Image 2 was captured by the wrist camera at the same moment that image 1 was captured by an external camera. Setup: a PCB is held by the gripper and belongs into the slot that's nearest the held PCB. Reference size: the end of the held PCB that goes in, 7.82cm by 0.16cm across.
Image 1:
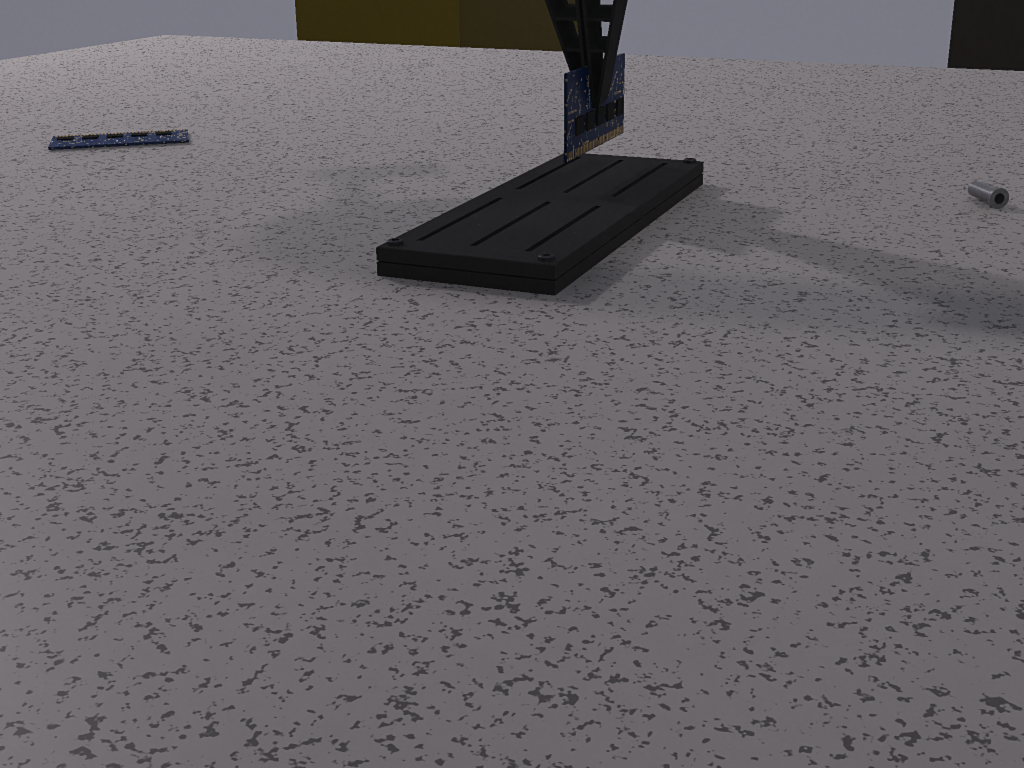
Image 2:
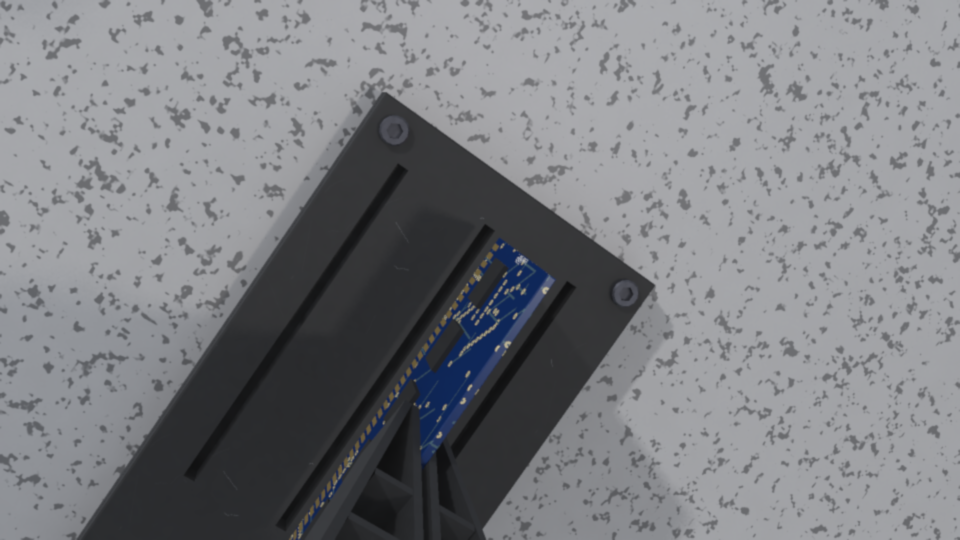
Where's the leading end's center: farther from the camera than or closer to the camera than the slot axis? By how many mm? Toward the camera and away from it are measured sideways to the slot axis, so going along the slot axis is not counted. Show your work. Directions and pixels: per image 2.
Image 2: leading end at [390, 399], slot at [384, 379]
Image 1: leading end at [595, 146], slot at [594, 175]
Let g be the gap along the axis, d the offset away from image 2's camera, and s the offset to the right in image 2
s ≈ 0.1 mm
In image 2 it looks 4.2 mm out along the axis: 0.31 g + 0.95 d = 4.2
In image 1 it looks 13.1 mm out along the axis: 0.98 g - 0.17 d + 0.1 s = 13.1
Solving: g = 13.4 mm, d = 0.1 mm
=> 0.1 mm farther
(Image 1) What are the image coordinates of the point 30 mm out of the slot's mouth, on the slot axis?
[595, 110]
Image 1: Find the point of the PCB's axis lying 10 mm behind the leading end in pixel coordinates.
[595, 125]
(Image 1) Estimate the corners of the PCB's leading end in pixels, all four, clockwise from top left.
[565, 161], [619, 133], [622, 133], [568, 161]
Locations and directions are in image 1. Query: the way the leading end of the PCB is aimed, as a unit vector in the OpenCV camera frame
[0.01, 0.93, 0.36]
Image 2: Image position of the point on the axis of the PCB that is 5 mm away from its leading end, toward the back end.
[393, 407]
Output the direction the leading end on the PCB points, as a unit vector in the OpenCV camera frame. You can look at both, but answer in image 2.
[-0.19, -0.19, 0.96]
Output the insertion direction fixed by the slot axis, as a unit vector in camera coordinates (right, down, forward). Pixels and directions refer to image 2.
[-0.19, -0.19, 0.96]
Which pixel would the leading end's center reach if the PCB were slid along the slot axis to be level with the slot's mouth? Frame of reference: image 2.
[384, 379]
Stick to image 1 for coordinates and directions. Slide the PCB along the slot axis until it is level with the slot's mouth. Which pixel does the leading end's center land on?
[594, 175]
